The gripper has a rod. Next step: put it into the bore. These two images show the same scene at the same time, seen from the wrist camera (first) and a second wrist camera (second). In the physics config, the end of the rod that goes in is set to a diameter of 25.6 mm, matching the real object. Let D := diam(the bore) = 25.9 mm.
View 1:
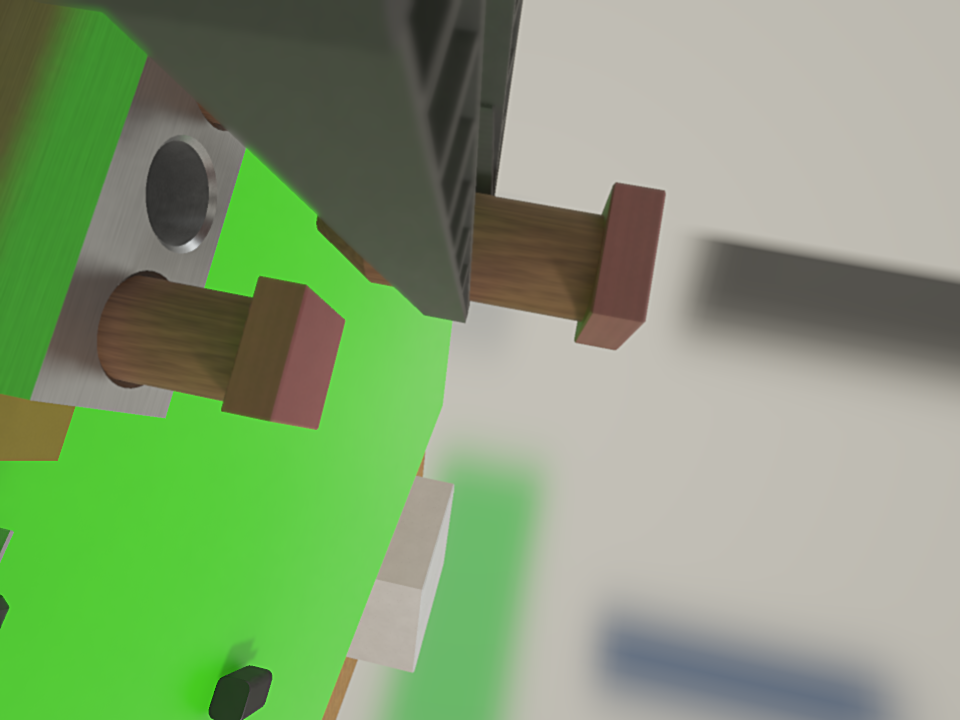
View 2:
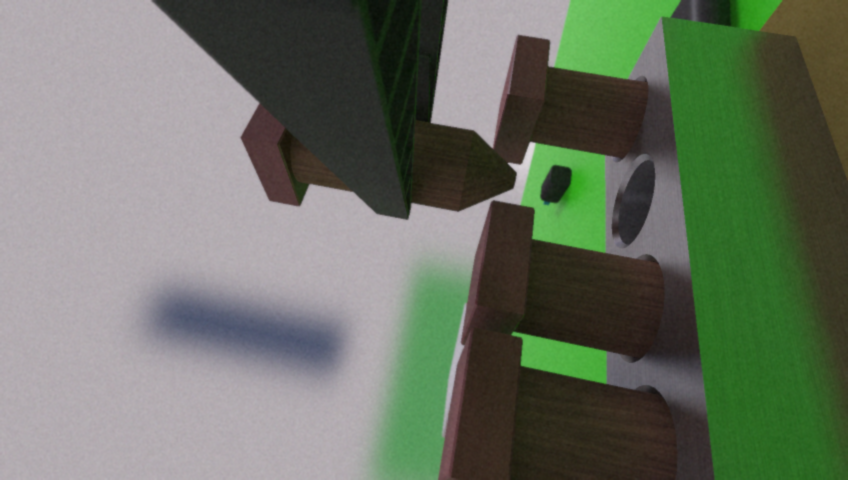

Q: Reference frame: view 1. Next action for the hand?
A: It's lined up and straight, so guide it straight in.
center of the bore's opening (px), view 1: [184, 195]
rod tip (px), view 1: [320, 220]
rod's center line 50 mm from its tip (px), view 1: [520, 256]
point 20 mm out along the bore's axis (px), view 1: [260, 209]
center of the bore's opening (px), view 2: [631, 201]
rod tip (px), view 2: [514, 180]
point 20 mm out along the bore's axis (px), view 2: [565, 189]
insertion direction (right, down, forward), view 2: [0.98, 0.19, -0.07]
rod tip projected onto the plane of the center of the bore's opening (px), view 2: [631, 201]
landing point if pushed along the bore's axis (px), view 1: [184, 195]
